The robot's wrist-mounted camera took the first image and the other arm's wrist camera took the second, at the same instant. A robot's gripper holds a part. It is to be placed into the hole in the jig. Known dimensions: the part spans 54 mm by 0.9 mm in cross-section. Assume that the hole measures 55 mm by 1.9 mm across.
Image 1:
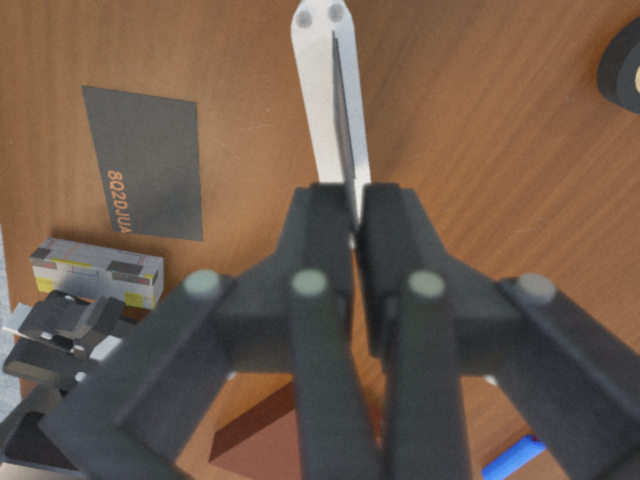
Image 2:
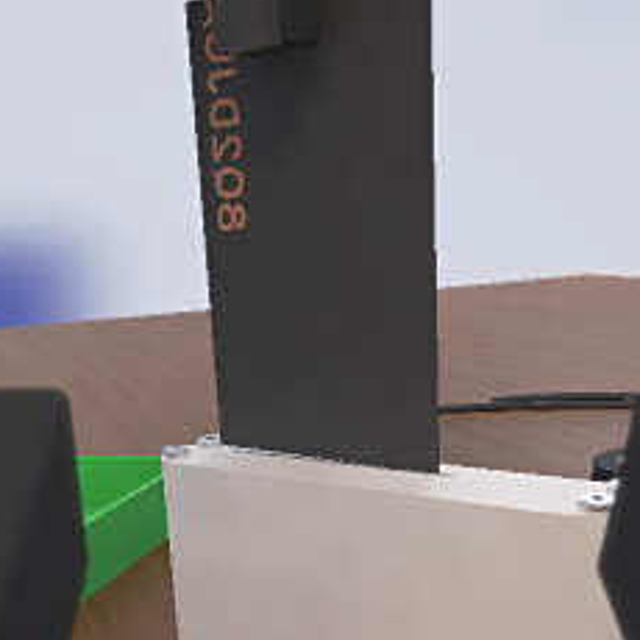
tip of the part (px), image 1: [343, 109]
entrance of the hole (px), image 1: [345, 116]
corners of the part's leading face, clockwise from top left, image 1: [332, 34], [334, 34], [353, 169], [351, 169]
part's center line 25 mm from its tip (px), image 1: [346, 134]
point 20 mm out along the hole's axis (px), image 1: [348, 135]
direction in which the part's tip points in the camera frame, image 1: [0.02, -0.61, 0.79]
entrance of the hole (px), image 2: [335, 462]
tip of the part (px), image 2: [321, 458]
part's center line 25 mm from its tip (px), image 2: [315, 331]
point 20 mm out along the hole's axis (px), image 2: [330, 360]
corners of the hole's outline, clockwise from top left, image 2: [231, 451], [237, 449], [456, 474], [451, 477]
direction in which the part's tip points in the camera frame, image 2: [0.07, 0.94, 0.32]
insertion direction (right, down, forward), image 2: [0.07, 0.95, 0.30]
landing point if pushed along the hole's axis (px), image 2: [321, 460]
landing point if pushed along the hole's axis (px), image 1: [343, 108]
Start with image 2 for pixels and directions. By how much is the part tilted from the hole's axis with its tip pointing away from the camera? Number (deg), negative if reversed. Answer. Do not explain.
1.5
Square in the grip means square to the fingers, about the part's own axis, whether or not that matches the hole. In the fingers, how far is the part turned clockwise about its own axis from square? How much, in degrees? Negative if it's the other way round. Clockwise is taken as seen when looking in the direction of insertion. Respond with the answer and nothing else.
-9.8
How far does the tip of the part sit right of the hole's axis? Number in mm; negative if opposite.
-3
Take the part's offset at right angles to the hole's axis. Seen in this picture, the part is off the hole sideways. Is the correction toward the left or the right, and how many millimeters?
Toward the right, 3 mm
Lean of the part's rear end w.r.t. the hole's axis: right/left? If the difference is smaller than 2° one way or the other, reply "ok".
ok
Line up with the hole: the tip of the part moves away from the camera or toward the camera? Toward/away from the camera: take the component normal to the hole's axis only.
toward
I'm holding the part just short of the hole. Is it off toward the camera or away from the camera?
It's off away from the camera.
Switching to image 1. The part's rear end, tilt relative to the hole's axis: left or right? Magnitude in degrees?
left, 1.3°
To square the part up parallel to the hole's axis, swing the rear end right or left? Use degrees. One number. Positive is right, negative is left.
1.3
